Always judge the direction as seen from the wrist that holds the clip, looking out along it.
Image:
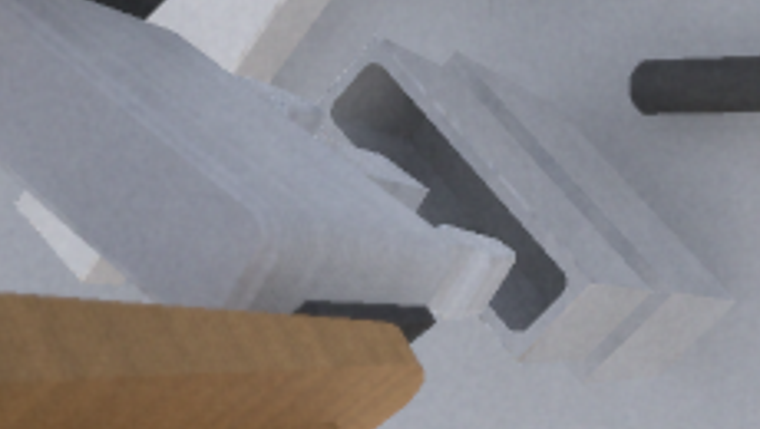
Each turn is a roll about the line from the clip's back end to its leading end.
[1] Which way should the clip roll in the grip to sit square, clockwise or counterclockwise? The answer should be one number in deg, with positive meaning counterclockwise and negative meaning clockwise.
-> -20
